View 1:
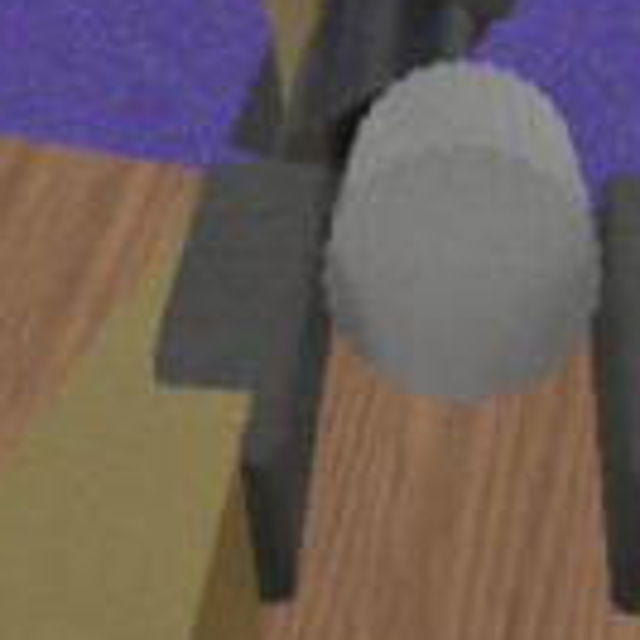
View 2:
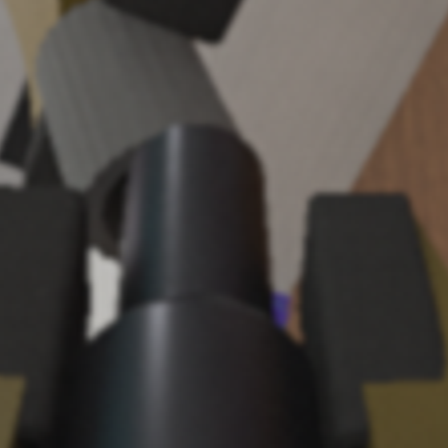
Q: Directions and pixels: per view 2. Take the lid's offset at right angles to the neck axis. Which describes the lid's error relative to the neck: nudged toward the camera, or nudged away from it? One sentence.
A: It's nudged away from the camera.
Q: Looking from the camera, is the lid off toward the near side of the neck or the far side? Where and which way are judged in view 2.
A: Far side
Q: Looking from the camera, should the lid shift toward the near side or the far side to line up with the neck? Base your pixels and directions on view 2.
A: Near side
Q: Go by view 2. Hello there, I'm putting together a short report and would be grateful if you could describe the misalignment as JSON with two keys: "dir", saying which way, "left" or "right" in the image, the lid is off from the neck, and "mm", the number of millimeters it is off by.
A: {"dir": "left", "mm": 2.0}
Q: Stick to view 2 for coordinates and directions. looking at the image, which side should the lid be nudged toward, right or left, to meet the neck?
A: right
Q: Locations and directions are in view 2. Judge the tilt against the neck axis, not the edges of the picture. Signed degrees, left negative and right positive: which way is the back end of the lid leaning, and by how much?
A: -18°
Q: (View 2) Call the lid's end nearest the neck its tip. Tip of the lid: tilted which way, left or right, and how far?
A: 18° to the right
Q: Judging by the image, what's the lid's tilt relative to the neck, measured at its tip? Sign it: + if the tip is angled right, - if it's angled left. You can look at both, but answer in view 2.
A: 18°
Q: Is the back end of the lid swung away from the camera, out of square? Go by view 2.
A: No
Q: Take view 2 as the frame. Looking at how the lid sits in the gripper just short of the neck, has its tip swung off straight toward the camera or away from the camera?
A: Its tip has swung 6° away from the camera.
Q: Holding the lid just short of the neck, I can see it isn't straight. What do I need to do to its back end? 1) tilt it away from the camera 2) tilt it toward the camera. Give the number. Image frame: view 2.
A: 1
